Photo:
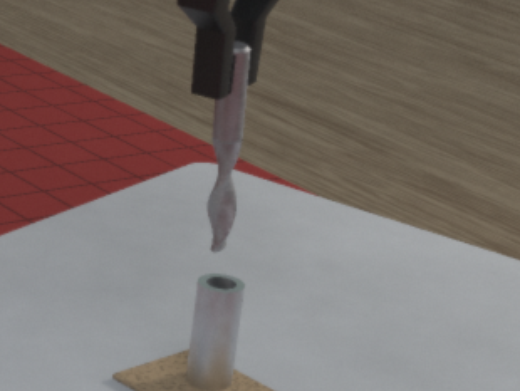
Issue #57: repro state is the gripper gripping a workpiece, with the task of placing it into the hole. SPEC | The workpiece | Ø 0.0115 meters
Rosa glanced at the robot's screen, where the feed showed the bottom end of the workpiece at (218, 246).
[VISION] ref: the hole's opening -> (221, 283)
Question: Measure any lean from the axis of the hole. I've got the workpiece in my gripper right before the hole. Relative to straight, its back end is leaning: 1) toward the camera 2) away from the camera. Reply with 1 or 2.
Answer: 1
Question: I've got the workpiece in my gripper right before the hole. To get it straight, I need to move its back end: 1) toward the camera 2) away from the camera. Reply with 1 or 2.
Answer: 2
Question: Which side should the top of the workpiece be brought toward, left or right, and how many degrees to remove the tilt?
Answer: Right, 2°
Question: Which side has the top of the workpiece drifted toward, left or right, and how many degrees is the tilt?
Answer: Left, 2°
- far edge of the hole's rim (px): (222, 277)
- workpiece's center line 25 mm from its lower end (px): (223, 188)
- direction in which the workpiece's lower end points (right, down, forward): [-0.10, 0.86, 0.50]
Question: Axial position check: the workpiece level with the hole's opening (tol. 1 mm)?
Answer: no
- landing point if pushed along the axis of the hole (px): (214, 280)
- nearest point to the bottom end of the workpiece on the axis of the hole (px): (225, 248)
